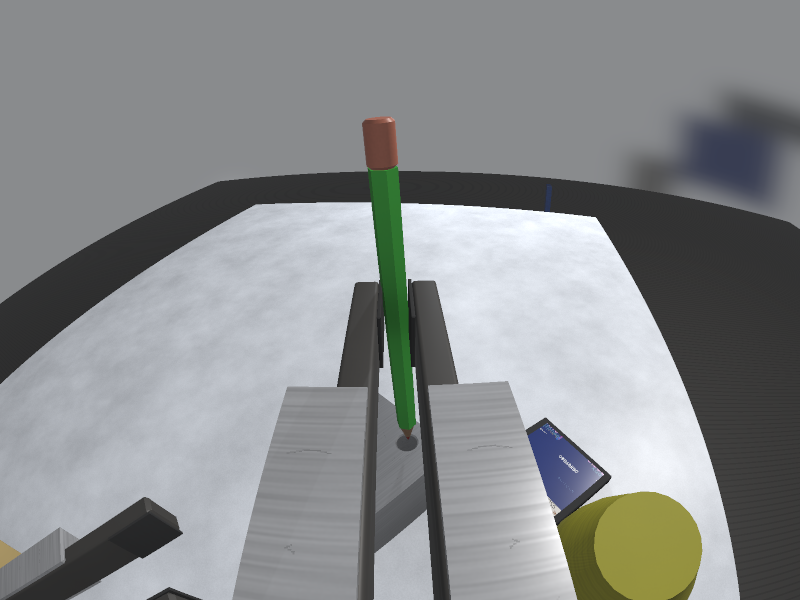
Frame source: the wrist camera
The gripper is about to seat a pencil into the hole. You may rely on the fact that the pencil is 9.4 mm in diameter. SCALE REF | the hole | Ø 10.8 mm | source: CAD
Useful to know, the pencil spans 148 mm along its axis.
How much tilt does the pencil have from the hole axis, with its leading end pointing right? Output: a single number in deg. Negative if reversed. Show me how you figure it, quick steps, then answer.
Leading end at (408, 438)
50 mm back along its center line: (401, 371)
If it were straight, that would be at (403, 366)
The difference has a component of 2.0 px left
At about 2.4 px/mm, that's 2.0 / 2.4 = 0.8 mm
Its top leans asin(0.8 / 50) = 1° that way, so its leading end points right
Answer: +1
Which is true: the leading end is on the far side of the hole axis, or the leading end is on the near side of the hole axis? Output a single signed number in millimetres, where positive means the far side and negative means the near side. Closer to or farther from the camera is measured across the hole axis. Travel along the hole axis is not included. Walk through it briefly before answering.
Leading end at (408, 438), hole at (406, 442)
Gap along the axis ≈ 5.8 mm
Pushed straight in, it lands at (408, 445)
Its miss has a component of 3.4 px to the near side
Scale that way ≈ 1.5 px/mm
Offset = 3.4 / 1.5 = 2.3 mm
Answer: -2.3
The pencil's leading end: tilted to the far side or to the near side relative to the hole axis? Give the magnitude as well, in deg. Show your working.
If it were straight, the pencil would be seen about 37° from end-on
It's seen about 34° from end-on
Its top leans 37 - 34 = 3° to the near side, so its leading end points to the far side
Answer: 3° to the far side
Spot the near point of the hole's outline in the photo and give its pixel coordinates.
(407, 450)
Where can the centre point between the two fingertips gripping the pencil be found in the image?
(395, 302)
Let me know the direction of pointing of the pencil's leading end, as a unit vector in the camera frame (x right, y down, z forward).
[0.07, 0.82, 0.57]
